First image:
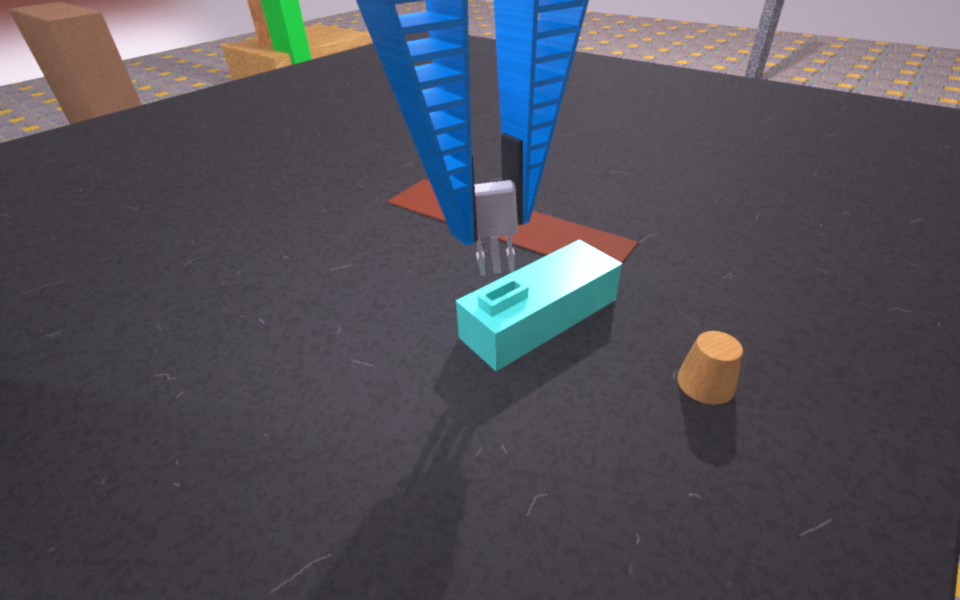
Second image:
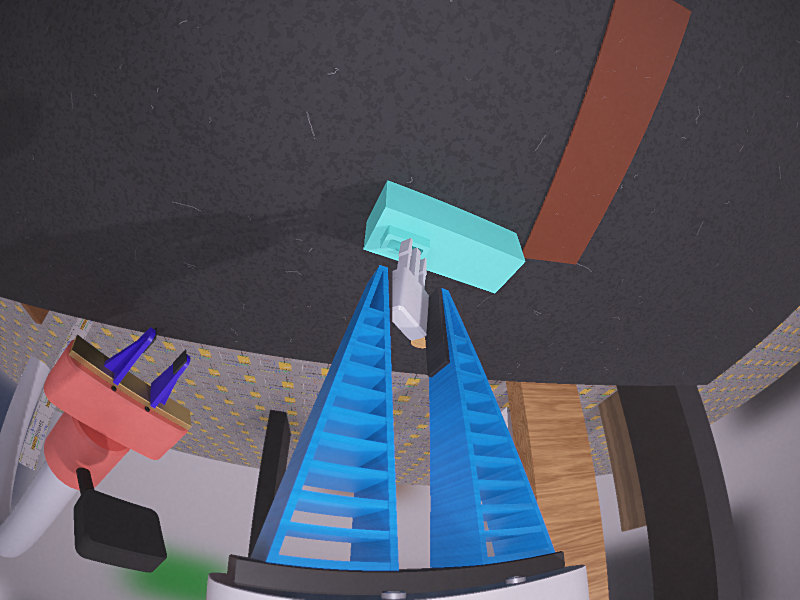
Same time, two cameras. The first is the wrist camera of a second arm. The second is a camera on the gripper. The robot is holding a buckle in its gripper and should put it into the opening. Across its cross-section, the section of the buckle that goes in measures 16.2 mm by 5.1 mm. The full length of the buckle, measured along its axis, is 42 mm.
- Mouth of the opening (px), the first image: (503, 290)
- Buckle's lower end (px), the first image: (497, 270)
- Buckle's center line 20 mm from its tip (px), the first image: (493, 233)
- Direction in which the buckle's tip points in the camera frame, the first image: [0.10, 0.73, 0.67]
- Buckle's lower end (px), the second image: (414, 251)
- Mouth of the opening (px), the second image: (405, 248)
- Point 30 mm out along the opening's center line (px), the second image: (405, 297)
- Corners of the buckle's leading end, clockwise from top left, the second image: (400, 241), (410, 237), (426, 260), (417, 263)
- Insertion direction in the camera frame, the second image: [0.02, -0.76, 0.65]
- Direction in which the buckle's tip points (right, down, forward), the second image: [0.12, -0.74, 0.67]
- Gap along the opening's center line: 0.70 cm
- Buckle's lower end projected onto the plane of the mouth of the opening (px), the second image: (413, 240)
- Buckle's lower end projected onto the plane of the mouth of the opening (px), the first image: (497, 282)
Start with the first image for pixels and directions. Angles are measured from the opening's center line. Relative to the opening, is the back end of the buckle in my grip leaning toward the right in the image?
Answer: No
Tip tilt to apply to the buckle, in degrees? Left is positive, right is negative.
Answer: +4°
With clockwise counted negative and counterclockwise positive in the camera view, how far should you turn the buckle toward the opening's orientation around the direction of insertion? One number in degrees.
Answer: +35°
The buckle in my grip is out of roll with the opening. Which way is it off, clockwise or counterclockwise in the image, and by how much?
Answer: Clockwise, by 35°.
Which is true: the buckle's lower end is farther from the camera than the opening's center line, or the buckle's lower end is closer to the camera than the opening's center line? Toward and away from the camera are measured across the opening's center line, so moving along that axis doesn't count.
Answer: Farther
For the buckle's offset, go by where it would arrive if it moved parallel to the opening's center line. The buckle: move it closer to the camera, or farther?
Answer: Closer
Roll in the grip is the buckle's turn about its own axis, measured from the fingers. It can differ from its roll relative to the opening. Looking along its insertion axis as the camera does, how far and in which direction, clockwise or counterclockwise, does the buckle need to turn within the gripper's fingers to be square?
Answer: It needs to turn 31° counterclockwise in the fingers.
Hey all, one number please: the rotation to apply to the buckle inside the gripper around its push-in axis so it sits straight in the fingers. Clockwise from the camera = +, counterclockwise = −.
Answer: -31°
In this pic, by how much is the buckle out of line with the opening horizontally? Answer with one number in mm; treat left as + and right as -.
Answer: +2.6 mm
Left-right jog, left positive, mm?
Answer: -2.6 mm
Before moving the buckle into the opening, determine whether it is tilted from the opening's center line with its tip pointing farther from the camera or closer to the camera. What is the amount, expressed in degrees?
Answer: 4 degrees farther
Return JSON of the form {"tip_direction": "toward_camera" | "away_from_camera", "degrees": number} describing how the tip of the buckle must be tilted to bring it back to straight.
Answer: {"tip_direction": "toward_camera", "degrees": 4}
